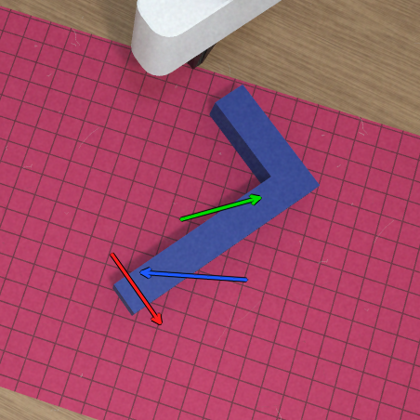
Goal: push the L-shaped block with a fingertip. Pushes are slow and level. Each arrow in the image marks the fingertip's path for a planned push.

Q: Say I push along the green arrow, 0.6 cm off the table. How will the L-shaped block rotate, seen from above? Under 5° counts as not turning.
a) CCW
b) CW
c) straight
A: c
